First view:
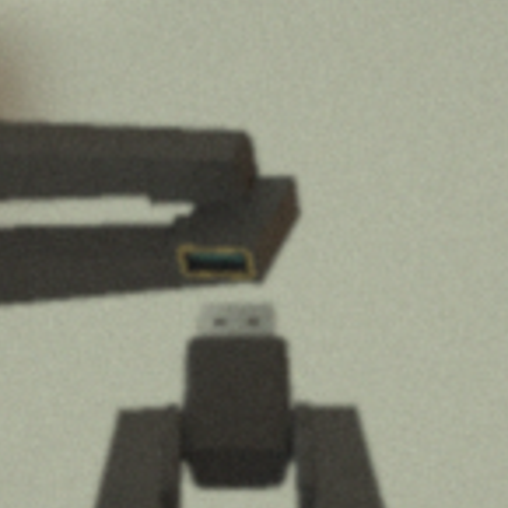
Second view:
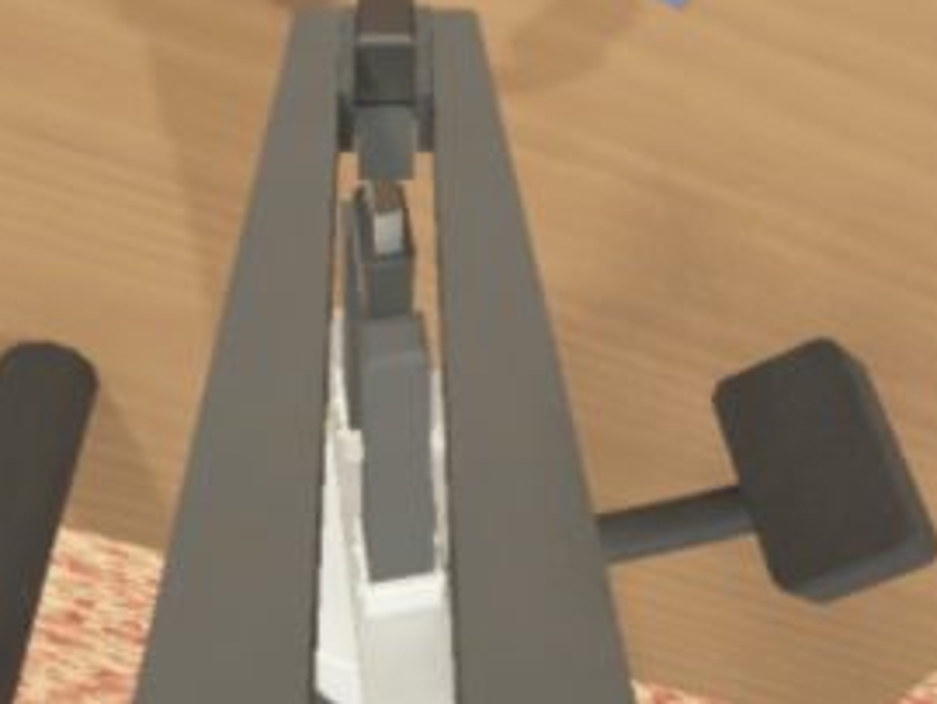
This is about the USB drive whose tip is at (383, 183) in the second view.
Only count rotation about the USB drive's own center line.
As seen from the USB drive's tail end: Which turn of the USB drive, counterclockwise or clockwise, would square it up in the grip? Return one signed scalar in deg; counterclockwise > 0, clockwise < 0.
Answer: 0
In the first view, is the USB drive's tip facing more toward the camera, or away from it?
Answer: away
